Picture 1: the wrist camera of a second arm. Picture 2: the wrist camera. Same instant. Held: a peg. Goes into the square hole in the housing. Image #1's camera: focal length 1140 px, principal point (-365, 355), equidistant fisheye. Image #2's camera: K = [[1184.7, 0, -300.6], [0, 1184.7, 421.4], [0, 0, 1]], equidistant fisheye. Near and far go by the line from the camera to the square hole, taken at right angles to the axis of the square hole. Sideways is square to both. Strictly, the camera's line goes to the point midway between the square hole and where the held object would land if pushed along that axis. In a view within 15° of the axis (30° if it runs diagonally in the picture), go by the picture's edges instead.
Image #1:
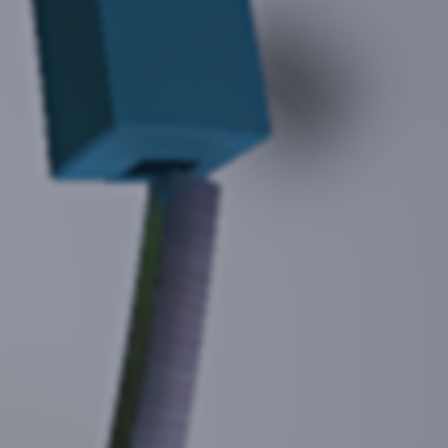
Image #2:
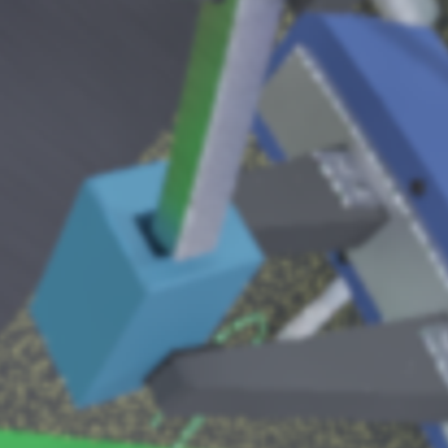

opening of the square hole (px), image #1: (160, 169)
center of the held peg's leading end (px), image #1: (184, 183)
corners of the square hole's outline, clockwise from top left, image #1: (117, 177), (144, 158), (203, 161), (174, 180)
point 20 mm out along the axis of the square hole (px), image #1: (172, 310)
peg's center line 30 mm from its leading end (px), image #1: (155, 391)
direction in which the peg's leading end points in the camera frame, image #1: [0.24, -0.96, 0.13]
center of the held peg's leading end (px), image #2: (182, 239)
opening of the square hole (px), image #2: (165, 231)
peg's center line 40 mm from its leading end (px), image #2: (233, 41)
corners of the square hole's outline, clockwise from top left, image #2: (130, 215), (175, 203), (200, 247), (155, 260)
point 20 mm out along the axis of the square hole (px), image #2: (204, 161)
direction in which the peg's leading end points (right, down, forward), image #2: [0.09, 0.61, 0.79]
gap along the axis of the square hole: 2 mm
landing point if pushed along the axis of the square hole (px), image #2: (178, 245)
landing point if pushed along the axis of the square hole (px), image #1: (183, 169)
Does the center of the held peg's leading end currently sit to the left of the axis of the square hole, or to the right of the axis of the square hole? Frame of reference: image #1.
right
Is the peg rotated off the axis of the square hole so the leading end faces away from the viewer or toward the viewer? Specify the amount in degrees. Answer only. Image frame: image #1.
away, 7°
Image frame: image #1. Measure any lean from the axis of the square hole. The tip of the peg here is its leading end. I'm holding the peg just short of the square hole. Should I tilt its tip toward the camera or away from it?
Toward the camera.
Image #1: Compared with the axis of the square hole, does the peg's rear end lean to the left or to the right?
left
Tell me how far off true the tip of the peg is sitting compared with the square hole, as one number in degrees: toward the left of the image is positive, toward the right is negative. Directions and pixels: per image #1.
-12°
